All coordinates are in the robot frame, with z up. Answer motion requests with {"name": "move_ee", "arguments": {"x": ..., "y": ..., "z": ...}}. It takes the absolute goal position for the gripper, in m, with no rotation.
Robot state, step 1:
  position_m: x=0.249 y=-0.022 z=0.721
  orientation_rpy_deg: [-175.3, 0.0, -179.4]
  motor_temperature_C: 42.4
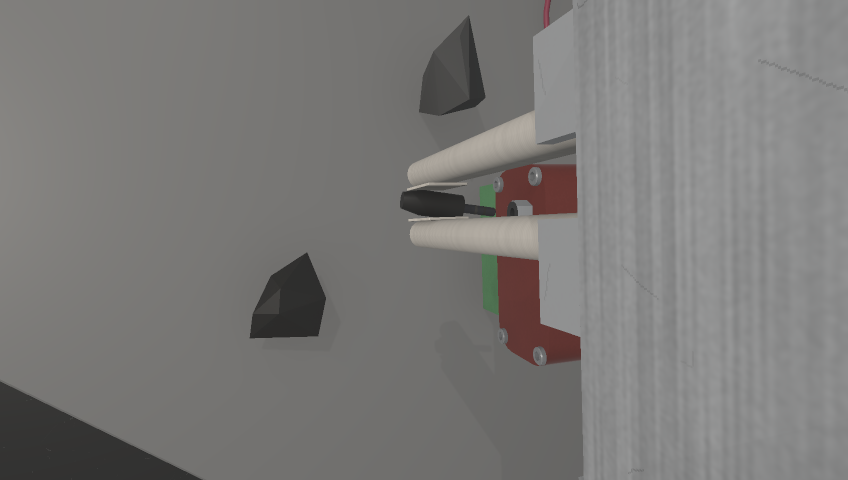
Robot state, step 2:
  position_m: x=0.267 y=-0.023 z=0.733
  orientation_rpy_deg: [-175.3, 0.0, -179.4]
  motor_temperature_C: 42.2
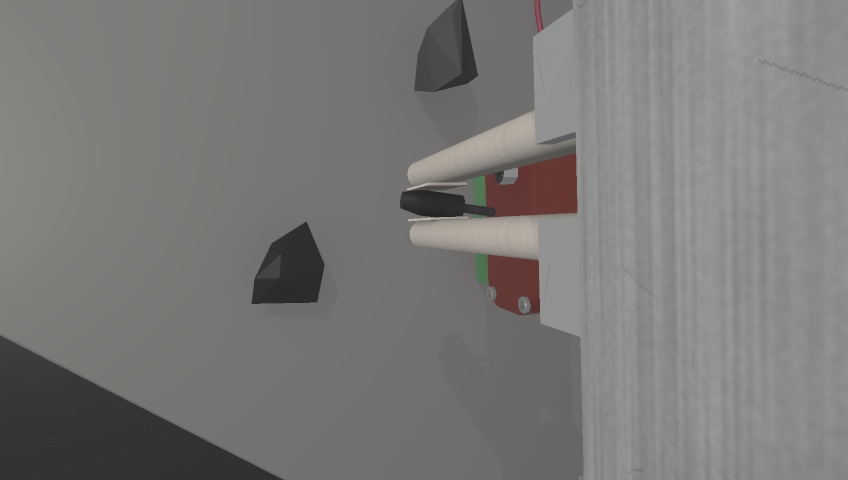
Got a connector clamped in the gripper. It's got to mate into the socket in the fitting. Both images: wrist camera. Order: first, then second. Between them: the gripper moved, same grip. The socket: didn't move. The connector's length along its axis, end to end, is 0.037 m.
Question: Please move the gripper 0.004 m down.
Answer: {"name": "move_ee", "arguments": {"x": 0.267, "y": -0.023, "z": 0.729}}
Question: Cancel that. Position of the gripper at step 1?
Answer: x=0.249 y=-0.022 z=0.721
